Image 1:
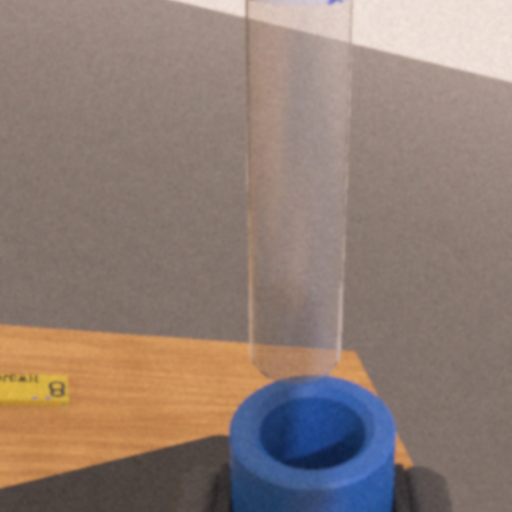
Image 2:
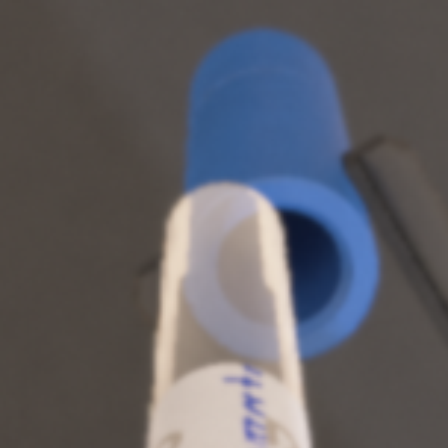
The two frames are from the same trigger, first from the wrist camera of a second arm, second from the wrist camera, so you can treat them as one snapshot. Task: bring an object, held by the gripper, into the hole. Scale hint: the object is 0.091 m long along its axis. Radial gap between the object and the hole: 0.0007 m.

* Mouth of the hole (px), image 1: [312, 424]
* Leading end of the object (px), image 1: [295, 359]
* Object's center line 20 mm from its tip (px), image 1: [296, 215]
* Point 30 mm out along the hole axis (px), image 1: [312, 197]
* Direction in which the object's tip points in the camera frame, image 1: [-0.02, 0.93, 0.37]
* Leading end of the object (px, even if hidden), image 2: [224, 235]
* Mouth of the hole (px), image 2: [279, 271]
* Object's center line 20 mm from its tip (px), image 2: [225, 310]
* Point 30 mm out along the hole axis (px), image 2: [293, 406]
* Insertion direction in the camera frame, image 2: [0.00, -0.19, 0.98]
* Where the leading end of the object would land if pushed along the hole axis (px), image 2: [223, 221]
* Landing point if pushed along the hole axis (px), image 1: [295, 385]
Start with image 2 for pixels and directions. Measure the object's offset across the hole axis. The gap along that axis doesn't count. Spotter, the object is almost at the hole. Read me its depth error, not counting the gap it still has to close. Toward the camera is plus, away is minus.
+5.7 mm
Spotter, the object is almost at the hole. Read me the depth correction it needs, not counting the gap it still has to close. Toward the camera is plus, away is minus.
-5.7 mm
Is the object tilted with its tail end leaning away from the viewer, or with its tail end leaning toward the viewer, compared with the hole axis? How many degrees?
2° toward
